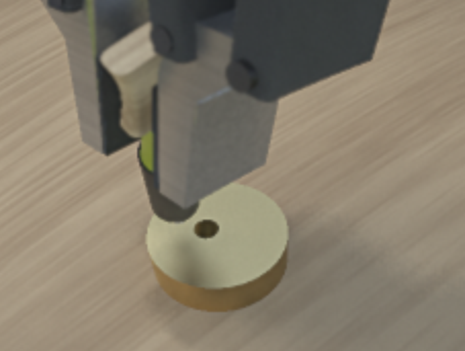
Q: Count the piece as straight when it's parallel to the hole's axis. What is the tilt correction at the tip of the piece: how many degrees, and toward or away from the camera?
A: 20° toward the camera
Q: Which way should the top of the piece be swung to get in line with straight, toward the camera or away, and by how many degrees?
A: Away from the camera, 20°
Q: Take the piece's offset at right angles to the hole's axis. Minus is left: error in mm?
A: -6.4 mm
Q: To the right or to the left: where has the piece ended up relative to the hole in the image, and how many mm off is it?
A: To the left, 6.4 mm
